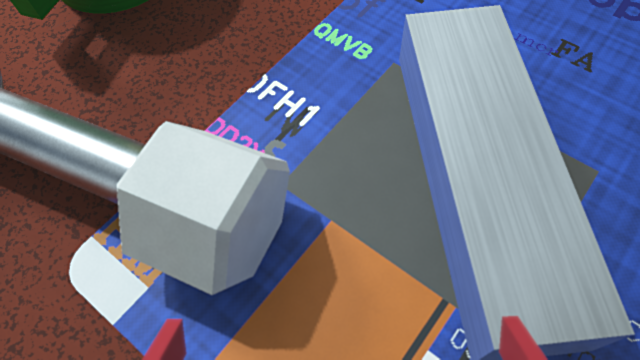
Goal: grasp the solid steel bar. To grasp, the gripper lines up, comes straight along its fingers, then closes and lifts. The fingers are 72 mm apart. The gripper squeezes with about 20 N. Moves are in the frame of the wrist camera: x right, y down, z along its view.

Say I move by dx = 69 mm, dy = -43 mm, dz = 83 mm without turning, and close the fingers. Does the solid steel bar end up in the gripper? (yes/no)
yes

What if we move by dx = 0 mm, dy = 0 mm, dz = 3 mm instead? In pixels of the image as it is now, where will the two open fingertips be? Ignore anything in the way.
[188, 331] and [495, 329]

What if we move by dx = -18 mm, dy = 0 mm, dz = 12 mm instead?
[127, 320] and [410, 318]
